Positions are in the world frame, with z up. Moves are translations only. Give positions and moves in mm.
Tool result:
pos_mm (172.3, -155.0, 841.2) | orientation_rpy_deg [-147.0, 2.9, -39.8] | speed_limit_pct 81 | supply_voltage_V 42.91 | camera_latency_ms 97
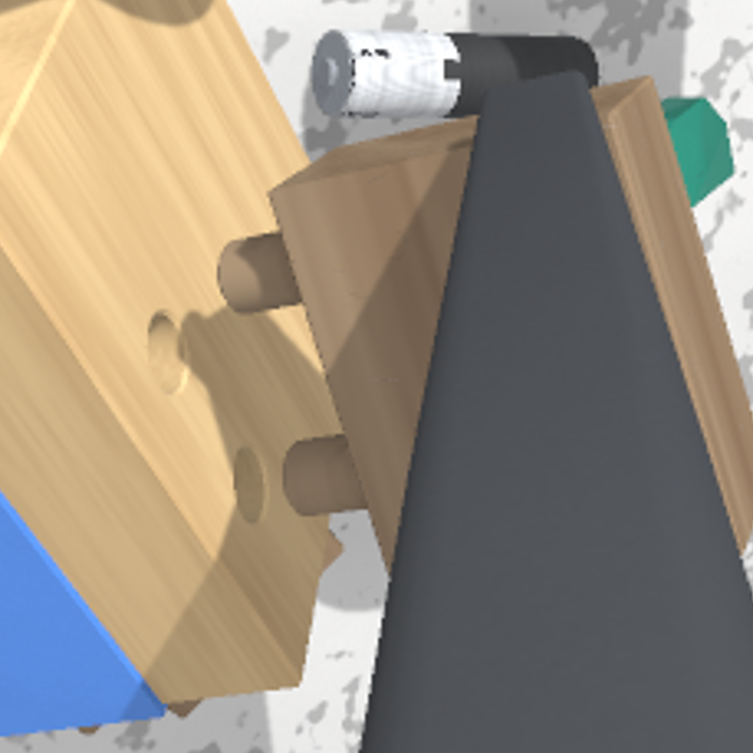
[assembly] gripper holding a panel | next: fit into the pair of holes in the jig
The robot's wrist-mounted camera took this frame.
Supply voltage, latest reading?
42.91 V
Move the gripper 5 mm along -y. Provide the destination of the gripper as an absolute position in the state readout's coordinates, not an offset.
(172.3, -160.0, 841.2)
